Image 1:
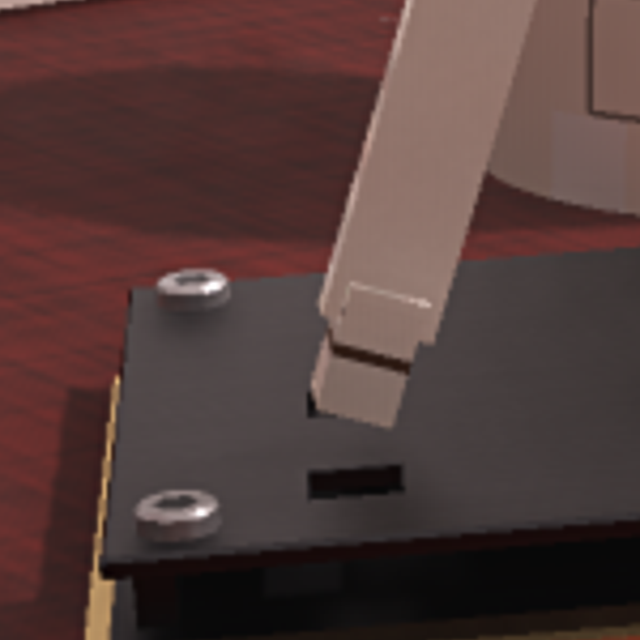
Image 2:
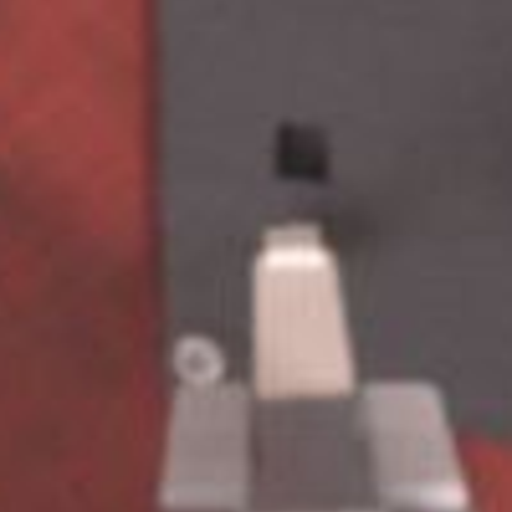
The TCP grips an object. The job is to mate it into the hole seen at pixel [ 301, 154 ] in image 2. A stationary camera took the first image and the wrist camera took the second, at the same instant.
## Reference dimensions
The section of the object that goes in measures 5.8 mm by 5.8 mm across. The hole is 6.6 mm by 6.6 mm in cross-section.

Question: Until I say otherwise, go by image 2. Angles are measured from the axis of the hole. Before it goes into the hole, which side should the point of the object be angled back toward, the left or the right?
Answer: It should be angled back toward the right.
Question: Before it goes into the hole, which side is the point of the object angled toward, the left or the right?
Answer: It's angled toward the left.
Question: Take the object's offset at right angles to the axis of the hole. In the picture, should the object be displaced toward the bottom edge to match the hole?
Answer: No
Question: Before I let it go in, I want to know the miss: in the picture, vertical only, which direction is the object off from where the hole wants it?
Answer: Down
